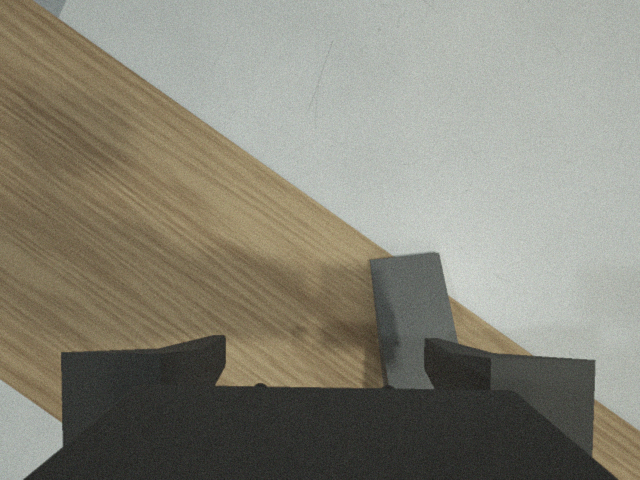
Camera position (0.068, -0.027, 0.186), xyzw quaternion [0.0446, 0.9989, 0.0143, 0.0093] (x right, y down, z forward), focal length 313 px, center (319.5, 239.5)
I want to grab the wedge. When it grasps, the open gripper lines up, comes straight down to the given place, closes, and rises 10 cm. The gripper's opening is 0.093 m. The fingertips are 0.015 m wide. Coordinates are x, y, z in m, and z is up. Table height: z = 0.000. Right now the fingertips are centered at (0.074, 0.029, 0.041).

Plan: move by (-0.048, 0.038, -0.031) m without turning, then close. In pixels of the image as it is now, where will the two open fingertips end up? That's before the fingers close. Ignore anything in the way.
(332, 388) and (496, 391)

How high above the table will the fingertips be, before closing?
0.010 m

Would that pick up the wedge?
Yes.

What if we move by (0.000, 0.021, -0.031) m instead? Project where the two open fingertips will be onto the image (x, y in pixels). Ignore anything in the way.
(246, 365) and (409, 368)

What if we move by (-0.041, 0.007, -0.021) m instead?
(315, 342) and (490, 344)

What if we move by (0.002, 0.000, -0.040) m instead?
(244, 325) and (399, 327)

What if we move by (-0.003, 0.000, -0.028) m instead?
(247, 330) and (414, 332)

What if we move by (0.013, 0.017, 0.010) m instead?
(193, 398) and (404, 401)
